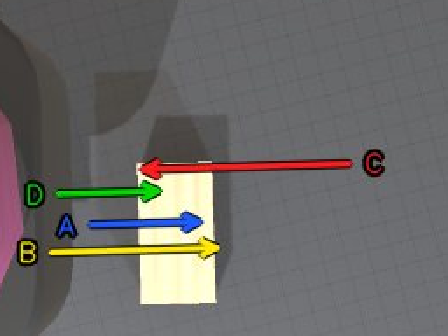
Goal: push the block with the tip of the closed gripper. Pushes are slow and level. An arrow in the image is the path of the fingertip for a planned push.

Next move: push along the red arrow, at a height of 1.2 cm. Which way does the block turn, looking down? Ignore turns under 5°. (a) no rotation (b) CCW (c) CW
b
